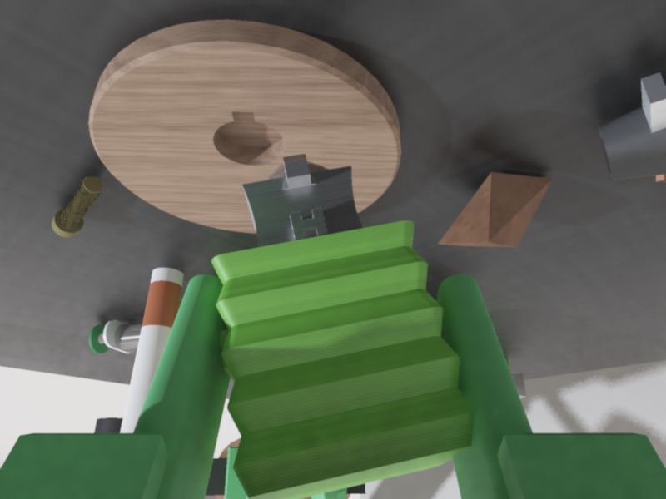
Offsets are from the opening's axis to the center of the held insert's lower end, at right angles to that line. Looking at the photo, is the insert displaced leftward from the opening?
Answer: No
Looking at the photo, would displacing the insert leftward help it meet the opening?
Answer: Yes
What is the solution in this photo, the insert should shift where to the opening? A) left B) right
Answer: A
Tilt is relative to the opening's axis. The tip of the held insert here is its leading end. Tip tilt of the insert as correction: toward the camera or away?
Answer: As correction, the tip should be tilted 5° toward the camera.
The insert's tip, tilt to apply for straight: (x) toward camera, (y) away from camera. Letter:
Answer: x
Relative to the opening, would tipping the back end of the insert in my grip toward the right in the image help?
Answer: No
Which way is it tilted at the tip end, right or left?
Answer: left
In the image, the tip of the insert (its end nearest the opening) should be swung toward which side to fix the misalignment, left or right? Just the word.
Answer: right
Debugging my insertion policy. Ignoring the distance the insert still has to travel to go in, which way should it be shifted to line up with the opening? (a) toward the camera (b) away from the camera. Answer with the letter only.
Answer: b
